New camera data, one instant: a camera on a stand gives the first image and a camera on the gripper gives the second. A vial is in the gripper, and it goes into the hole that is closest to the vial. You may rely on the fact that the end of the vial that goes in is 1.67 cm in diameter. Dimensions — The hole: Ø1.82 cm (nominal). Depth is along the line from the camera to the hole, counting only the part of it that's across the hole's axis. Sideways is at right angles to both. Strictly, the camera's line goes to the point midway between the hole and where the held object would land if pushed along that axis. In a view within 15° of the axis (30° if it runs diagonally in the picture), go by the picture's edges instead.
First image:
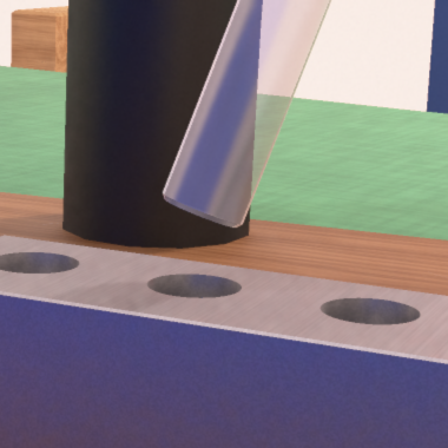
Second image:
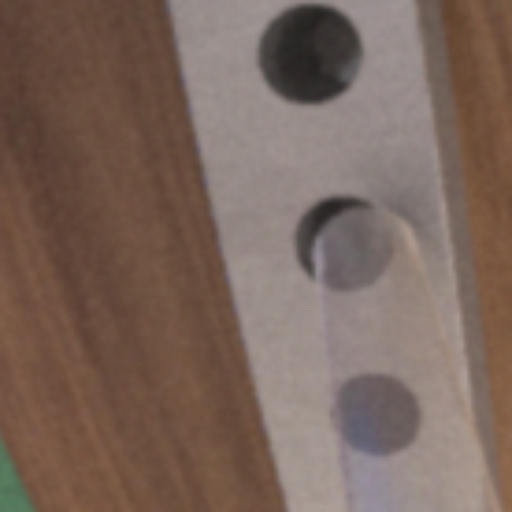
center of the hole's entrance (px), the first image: (194, 285)
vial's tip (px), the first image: (200, 213)
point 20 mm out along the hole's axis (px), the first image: (198, 182)
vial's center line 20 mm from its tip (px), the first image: (238, 116)
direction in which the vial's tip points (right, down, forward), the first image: [-0.36, 0.92, 0.13]
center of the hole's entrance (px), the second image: (343, 244)
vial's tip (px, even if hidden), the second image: (364, 249)
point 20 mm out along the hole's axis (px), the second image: (319, 278)
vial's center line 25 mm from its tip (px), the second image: (382, 334)
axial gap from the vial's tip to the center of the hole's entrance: 1.28 cm
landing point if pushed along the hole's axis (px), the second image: (376, 229)
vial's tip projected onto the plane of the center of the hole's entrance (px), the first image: (198, 277)

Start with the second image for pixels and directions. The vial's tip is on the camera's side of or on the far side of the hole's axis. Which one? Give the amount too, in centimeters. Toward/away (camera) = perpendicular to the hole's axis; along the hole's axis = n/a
0.57 cm to the camera's side

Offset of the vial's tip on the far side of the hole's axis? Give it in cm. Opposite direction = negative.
-0.57

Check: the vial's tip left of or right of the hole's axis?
right

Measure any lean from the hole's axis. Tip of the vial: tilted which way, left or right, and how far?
20° to the left

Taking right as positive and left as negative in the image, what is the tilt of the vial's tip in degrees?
-20°

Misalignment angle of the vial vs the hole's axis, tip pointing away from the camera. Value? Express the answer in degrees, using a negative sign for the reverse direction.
-2

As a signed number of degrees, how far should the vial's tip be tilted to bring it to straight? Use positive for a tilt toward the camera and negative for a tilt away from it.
-2°

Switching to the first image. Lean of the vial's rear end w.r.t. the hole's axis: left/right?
right

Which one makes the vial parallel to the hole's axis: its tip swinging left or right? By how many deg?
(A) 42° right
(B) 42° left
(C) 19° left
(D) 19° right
D
